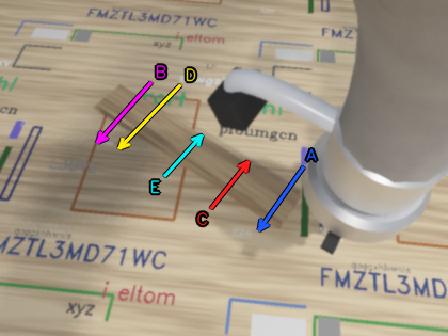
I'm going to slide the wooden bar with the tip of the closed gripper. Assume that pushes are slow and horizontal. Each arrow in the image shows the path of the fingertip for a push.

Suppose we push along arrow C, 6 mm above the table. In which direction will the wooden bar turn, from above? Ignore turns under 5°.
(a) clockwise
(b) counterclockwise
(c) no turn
b
